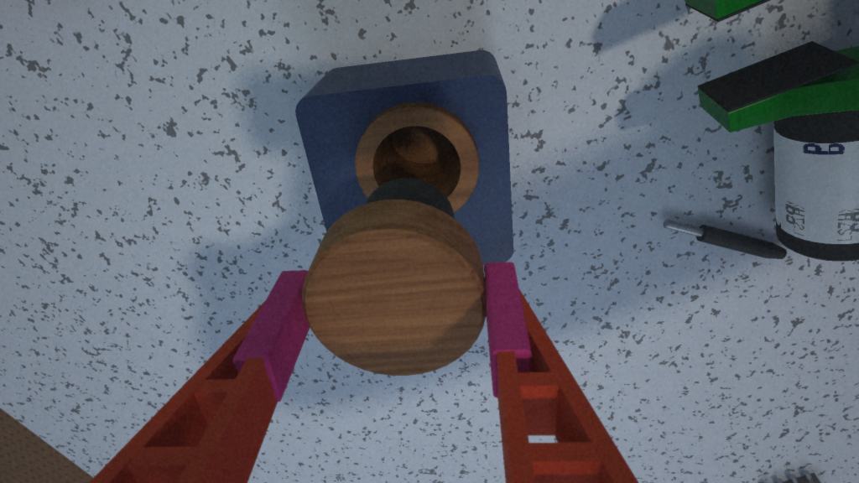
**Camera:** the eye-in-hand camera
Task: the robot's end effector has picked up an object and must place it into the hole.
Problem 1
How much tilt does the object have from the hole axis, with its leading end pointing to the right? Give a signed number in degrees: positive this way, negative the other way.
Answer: 0

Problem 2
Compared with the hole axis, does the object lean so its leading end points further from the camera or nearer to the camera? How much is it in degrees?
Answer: 0°

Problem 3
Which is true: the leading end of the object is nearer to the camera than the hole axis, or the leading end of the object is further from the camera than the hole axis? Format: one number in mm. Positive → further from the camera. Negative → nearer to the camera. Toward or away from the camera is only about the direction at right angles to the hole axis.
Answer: 5.2

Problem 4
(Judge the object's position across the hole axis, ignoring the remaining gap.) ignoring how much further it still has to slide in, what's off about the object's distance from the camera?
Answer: it's too far
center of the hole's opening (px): (416, 169)
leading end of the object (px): (408, 220)
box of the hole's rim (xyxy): [372, 125, 460, 208]
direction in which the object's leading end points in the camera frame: [0.04, -0.51, 0.86]
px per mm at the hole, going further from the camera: 2.8
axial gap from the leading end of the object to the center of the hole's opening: 26.4 mm
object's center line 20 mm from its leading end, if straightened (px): (402, 257)
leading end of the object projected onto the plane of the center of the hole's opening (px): (414, 183)
